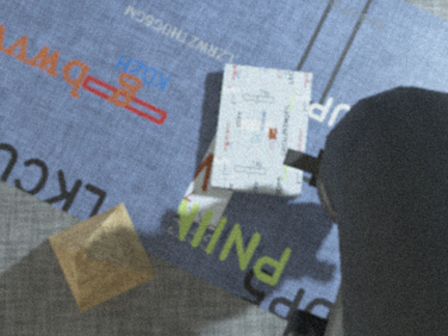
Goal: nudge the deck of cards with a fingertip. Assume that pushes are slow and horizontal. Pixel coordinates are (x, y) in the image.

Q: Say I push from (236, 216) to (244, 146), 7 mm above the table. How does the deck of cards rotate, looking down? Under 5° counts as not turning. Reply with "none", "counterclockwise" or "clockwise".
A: clockwise
